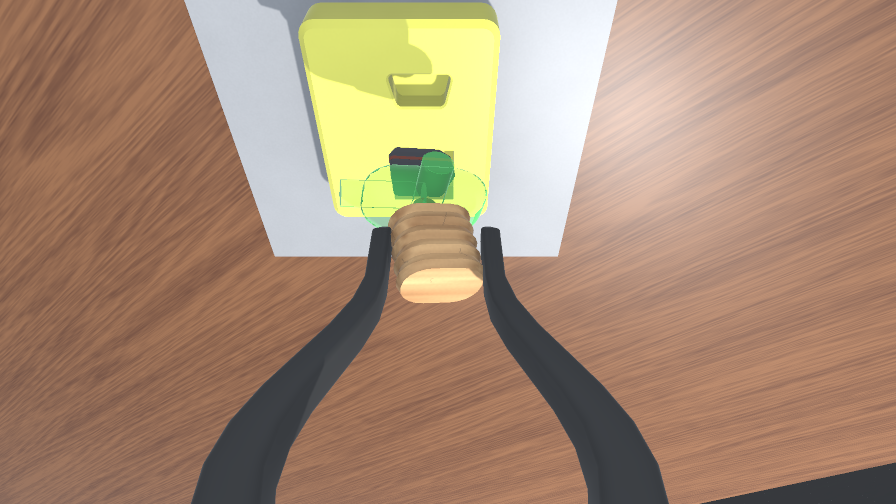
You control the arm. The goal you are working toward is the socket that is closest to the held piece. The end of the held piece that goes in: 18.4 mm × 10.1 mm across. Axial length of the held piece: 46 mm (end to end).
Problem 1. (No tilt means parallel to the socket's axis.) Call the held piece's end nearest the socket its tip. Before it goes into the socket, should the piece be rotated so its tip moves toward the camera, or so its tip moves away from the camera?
It should be rotated so its tip moves away from the camera.
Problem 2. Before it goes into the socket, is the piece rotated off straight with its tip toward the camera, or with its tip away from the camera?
It's rotated with its tip toward the camera.
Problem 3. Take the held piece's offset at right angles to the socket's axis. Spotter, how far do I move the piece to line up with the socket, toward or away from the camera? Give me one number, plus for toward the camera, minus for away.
+10 mm
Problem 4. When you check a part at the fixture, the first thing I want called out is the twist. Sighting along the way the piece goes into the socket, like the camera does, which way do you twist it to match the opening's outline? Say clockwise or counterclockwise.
counterclockwise
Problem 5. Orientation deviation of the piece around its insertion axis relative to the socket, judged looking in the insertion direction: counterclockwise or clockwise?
clockwise
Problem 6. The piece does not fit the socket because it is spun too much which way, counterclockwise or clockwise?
clockwise
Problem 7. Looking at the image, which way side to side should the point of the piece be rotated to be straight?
Right
